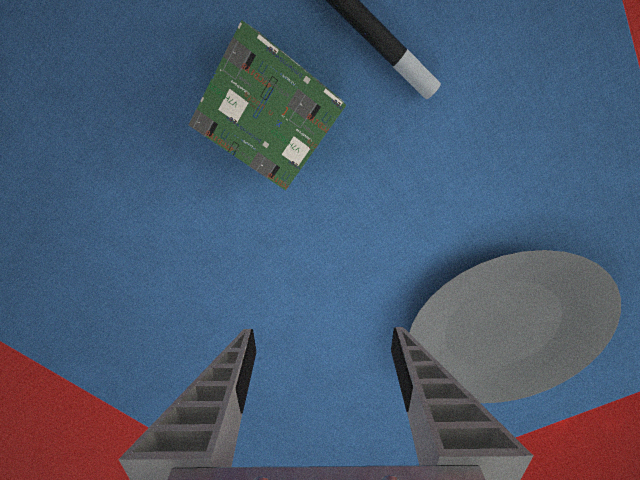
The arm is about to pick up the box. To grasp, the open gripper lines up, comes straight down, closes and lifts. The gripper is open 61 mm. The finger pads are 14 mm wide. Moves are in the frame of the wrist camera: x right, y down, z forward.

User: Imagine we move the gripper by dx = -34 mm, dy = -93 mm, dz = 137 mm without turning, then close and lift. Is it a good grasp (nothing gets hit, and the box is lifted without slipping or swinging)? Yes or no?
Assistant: No

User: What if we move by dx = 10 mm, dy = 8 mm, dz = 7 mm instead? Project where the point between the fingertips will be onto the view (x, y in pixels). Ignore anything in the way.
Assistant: (343, 351)

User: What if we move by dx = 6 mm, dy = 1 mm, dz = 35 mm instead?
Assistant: (333, 321)

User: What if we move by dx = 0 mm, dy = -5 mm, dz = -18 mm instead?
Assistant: (323, 342)

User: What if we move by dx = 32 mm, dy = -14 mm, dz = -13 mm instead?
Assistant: (404, 316)
